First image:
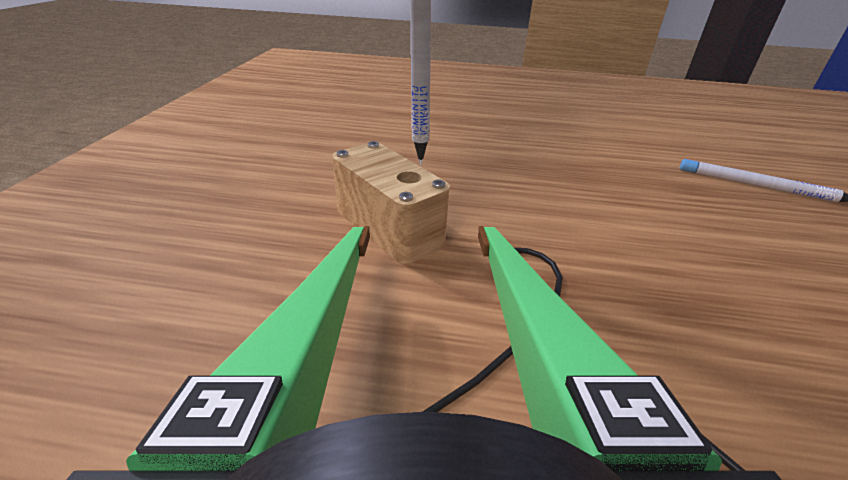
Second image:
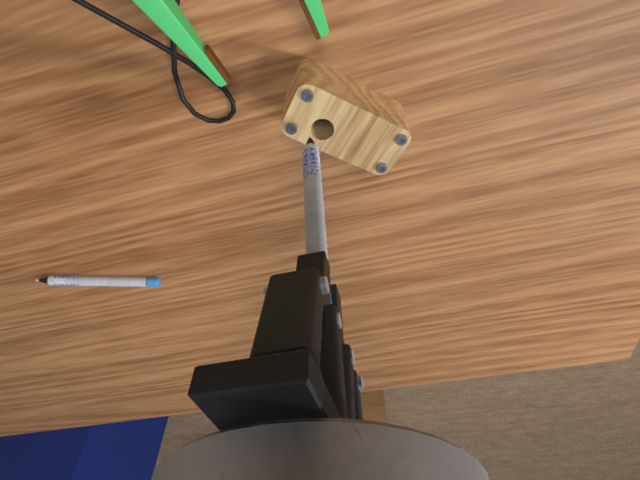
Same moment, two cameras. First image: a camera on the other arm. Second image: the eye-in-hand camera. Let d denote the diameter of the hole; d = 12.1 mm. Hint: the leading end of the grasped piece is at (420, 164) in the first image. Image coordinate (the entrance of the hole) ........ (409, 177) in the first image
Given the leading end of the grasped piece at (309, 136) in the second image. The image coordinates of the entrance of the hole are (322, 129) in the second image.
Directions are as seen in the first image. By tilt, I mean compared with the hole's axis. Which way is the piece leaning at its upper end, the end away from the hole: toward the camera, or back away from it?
Back away from it
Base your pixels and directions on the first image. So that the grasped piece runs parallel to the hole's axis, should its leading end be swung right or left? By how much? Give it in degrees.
2 degrees left
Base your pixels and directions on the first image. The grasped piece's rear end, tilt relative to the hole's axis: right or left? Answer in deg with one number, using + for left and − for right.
2
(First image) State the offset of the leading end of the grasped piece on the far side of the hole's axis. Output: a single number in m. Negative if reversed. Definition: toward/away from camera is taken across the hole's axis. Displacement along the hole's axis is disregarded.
-0.0032
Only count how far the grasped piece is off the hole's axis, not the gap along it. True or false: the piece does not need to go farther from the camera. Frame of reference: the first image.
False
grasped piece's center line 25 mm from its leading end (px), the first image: (420, 111)
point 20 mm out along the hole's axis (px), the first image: (409, 138)
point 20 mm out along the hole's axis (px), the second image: (322, 150)
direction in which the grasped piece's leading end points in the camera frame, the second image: [-0.05, -0.71, 0.70]
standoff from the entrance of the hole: 0.0084 m
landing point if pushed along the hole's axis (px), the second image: (310, 128)
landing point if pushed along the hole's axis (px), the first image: (420, 180)
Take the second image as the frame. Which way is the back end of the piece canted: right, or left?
It's canted right.
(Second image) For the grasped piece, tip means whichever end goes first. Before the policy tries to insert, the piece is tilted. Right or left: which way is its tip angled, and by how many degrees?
Left, 3 degrees
